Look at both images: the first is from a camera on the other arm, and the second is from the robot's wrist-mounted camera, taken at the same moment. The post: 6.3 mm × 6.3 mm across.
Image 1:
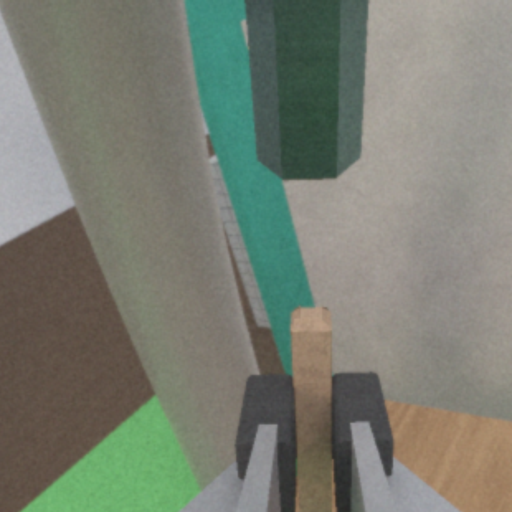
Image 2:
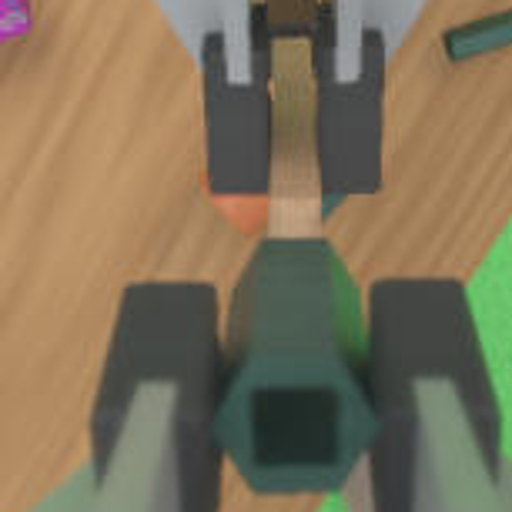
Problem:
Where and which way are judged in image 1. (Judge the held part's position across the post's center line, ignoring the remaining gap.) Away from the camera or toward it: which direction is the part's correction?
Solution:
Away from the camera.

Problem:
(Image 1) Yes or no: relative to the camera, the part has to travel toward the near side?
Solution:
No

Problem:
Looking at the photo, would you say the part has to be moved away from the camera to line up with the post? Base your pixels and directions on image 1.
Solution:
Yes

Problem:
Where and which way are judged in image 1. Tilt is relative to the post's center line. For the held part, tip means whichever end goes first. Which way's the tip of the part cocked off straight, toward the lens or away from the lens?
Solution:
Away

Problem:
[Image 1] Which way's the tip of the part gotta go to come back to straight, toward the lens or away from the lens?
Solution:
Toward
